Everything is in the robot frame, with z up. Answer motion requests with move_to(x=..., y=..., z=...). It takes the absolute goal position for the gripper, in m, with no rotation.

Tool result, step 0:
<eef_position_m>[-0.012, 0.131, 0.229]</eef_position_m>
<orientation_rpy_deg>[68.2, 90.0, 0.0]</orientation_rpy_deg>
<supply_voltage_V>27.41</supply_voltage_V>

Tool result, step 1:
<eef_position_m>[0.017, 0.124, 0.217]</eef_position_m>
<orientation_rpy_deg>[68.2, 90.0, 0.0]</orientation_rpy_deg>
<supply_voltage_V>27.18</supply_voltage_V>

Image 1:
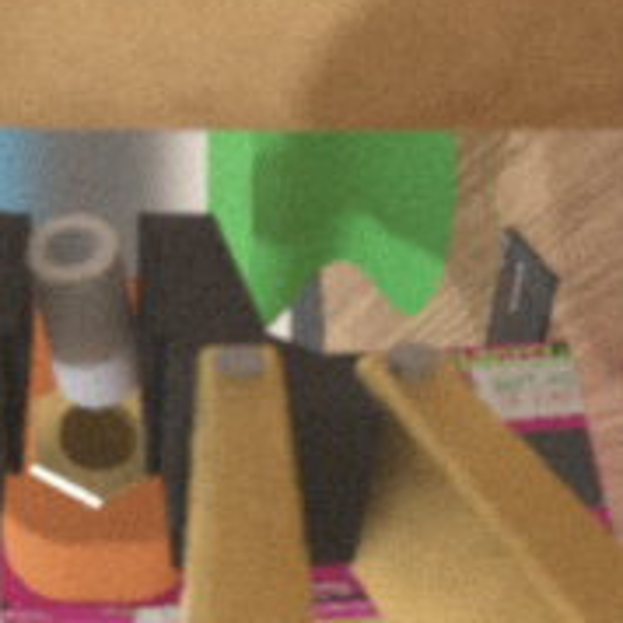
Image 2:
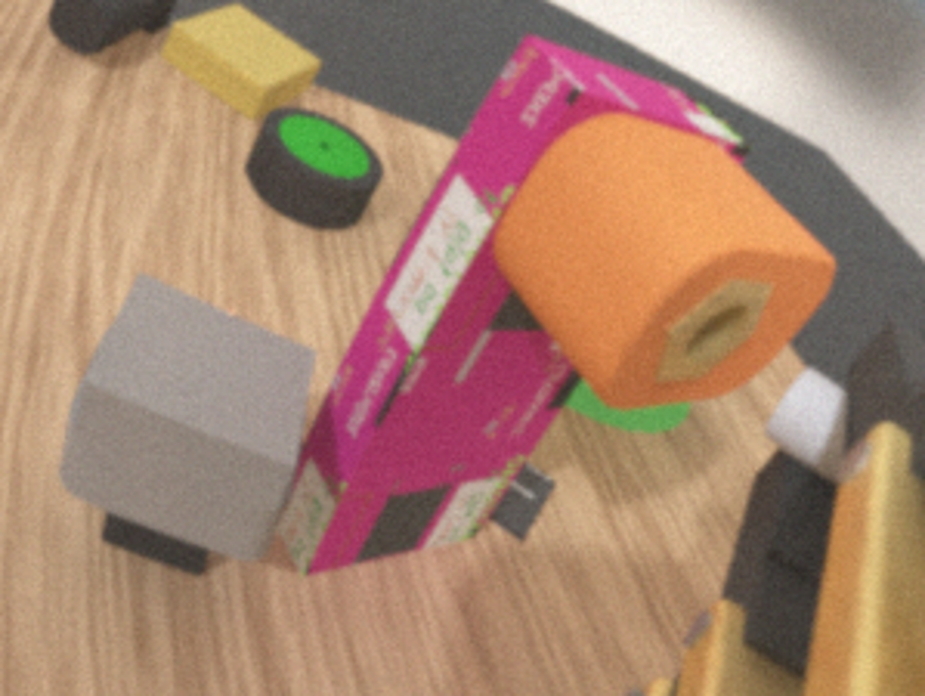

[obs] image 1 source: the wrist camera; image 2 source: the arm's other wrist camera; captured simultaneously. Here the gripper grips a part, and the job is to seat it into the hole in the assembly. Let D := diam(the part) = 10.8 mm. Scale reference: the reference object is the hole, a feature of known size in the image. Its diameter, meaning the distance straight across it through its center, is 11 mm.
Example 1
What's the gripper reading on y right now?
0.124
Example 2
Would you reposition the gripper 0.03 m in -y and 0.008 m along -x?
move_to(x=0.009, y=0.094, z=0.217)
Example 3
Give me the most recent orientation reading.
[68.2, 90.0, 0.0]
